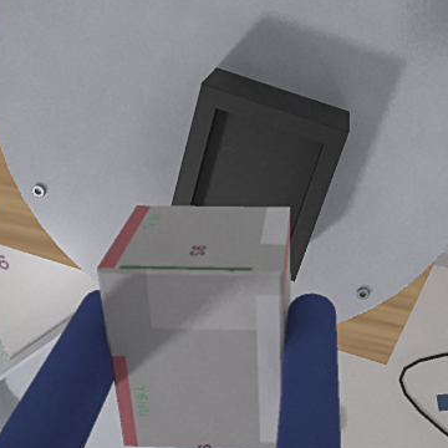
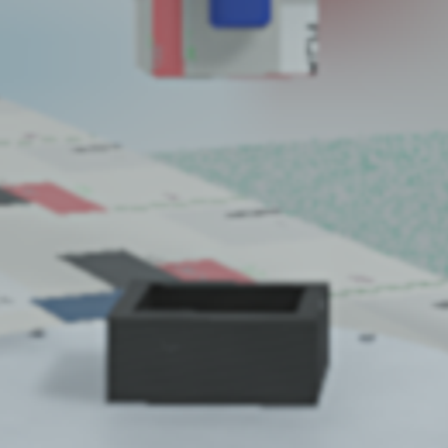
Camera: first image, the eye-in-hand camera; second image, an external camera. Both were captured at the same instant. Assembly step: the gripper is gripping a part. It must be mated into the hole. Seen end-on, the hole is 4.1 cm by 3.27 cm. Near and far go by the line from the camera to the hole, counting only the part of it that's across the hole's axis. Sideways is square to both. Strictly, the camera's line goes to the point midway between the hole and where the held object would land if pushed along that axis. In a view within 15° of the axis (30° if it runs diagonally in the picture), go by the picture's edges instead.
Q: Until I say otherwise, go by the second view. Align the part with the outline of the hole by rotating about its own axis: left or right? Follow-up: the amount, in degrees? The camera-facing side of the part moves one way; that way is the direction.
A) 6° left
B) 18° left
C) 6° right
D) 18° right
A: B
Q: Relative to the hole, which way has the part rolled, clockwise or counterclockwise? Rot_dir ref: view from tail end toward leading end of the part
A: Counterclockwise
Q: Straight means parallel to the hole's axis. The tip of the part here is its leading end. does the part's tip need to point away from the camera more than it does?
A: yes
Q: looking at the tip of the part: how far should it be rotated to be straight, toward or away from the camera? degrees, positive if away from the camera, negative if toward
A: +3°
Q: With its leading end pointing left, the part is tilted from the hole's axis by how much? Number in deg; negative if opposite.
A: 0
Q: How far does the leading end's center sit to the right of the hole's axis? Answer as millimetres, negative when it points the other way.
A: 0.9
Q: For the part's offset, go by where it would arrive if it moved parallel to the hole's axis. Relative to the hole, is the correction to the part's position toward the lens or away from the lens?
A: Toward the lens
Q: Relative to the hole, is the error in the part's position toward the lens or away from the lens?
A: Away from the lens
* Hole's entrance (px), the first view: [250, 189]
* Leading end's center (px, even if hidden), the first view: [218, 288]
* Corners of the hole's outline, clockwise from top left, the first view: [215, 108], [324, 143], [282, 262], [183, 230]
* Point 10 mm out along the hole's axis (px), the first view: [245, 201]
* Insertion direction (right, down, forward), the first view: [0.09, -0.43, 0.90]
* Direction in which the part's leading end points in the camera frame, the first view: [0.05, -0.44, 0.90]
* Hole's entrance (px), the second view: [221, 298]
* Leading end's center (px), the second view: [223, 72]
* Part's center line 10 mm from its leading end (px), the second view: [223, 32]
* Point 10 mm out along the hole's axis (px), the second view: [221, 259]
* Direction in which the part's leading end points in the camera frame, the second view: [0.00, 1.00, 0.10]
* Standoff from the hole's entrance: 57.5 mm
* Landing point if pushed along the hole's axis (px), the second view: [224, 297]
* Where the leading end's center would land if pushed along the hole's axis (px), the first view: [254, 192]
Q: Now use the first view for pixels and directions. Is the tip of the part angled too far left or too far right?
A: Too far left
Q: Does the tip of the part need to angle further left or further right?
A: Further right
